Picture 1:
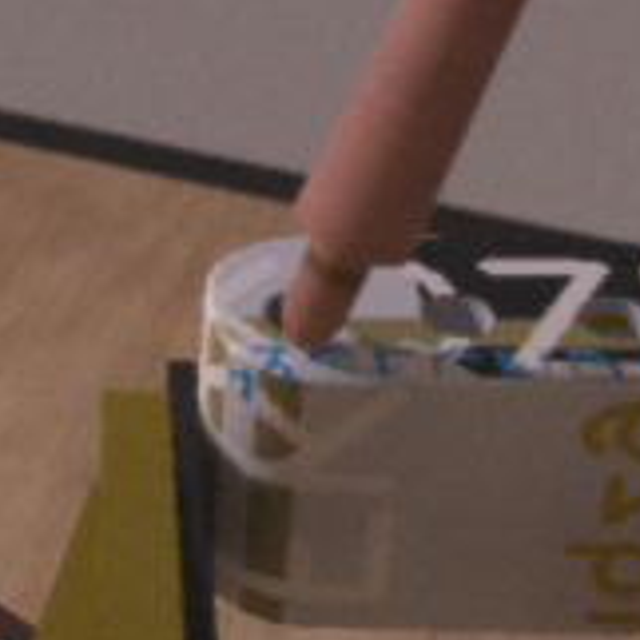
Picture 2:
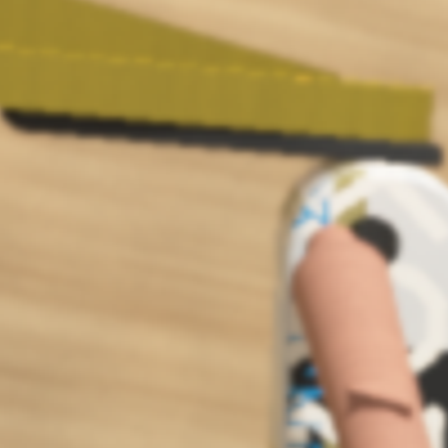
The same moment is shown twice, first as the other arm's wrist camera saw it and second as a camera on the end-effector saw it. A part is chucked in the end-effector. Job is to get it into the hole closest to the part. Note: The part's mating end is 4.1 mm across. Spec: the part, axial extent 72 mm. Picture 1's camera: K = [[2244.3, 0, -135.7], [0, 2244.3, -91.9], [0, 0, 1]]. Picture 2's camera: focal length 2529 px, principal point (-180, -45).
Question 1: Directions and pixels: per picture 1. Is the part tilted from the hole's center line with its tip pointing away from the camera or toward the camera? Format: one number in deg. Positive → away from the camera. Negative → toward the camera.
-7

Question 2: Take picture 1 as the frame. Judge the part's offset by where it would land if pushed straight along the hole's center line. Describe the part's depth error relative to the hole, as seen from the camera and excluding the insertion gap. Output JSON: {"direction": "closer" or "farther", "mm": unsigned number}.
{"direction": "closer", "mm": 3}

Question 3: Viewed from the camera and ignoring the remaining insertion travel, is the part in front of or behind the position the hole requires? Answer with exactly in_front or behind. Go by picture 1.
in_front

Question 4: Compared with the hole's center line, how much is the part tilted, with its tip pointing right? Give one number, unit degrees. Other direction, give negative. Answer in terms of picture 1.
-18
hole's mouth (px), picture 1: (299, 312)
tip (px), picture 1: (299, 340)
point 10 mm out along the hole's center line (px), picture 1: (310, 184)
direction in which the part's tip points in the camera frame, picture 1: [-0.31, 0.87, 0.39]
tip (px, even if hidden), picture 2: (328, 237)
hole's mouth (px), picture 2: (371, 244)
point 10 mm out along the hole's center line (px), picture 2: (382, 258)
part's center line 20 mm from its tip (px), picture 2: (359, 354)
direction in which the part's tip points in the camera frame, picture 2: [0.08, -0.31, 0.95]
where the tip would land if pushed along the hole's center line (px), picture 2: (327, 236)
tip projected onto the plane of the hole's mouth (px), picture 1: (299, 346)
